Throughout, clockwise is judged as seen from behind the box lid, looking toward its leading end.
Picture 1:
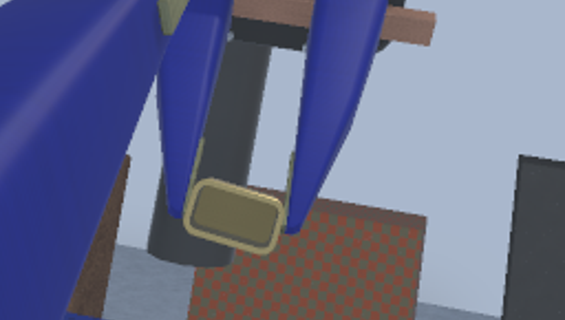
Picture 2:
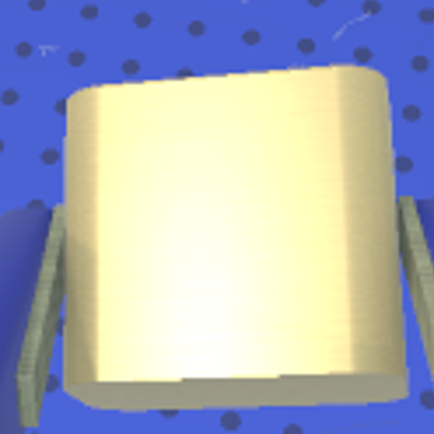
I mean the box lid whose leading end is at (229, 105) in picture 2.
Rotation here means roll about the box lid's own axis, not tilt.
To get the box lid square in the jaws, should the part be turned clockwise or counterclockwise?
Clockwise
